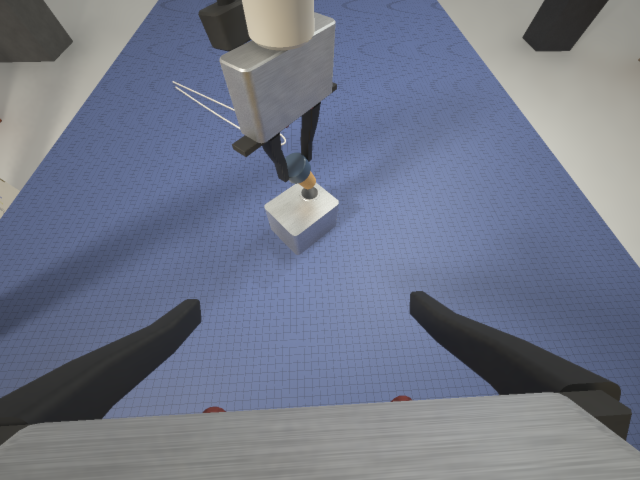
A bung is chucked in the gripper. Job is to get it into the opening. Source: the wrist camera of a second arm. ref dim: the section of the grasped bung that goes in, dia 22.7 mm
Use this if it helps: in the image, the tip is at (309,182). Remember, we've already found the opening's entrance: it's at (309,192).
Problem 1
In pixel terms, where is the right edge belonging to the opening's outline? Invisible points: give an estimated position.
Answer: (318,192)
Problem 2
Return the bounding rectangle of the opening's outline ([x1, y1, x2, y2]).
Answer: [301, 186, 318, 199]
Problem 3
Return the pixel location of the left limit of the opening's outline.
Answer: (301,192)
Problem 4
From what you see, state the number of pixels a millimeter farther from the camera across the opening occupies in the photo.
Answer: 0.6
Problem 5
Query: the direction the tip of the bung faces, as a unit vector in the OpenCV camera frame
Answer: [0.39, 0.24, 0.89]
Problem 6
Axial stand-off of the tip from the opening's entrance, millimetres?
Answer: 20 mm
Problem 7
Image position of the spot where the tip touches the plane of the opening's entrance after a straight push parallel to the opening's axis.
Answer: (309,192)
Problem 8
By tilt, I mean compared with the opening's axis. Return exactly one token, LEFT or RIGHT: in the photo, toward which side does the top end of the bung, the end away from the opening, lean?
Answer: LEFT
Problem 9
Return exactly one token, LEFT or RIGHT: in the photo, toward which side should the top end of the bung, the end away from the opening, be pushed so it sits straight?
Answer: RIGHT
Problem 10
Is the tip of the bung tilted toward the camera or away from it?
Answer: away
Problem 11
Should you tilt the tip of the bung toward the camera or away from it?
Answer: toward
